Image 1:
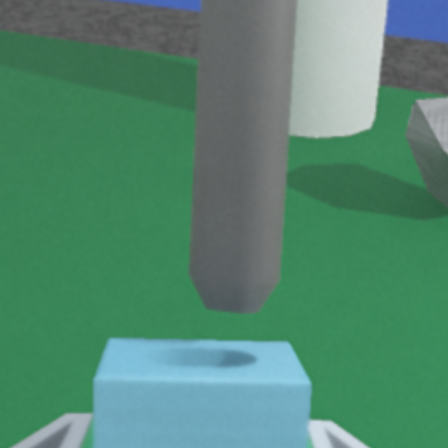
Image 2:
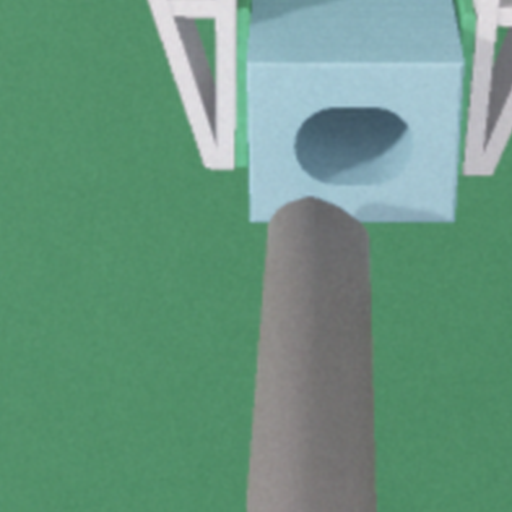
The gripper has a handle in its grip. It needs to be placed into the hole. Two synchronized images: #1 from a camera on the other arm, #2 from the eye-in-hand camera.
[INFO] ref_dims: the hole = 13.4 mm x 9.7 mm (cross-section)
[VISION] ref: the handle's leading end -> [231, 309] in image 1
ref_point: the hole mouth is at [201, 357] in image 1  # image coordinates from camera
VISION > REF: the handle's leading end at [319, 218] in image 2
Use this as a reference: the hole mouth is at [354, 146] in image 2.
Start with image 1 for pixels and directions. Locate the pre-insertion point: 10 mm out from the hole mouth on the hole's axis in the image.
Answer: [203, 273]
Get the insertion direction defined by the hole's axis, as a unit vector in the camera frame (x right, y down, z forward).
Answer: [-0.03, 0.98, 0.20]
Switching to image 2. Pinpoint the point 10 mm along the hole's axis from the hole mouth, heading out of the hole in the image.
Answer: [356, 190]
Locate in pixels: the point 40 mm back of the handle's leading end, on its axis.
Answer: [313, 446]
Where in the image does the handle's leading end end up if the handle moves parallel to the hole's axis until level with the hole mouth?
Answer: [319, 197]
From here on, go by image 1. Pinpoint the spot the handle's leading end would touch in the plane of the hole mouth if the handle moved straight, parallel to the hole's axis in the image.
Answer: [230, 346]
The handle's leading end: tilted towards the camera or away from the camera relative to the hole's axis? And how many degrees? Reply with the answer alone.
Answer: towards, 1°
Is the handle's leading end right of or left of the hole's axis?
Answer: right
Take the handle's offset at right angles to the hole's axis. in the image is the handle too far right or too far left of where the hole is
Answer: too far right
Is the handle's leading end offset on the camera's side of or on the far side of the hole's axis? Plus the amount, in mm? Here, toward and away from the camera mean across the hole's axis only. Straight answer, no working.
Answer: far side, 6.6 mm
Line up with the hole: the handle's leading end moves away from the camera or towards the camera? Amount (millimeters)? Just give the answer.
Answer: towards, 6.6 mm
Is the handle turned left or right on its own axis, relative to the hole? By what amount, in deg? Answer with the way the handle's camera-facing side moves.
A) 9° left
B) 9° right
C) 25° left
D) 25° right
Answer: C
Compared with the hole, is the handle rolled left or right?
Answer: left
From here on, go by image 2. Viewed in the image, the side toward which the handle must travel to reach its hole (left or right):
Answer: Right
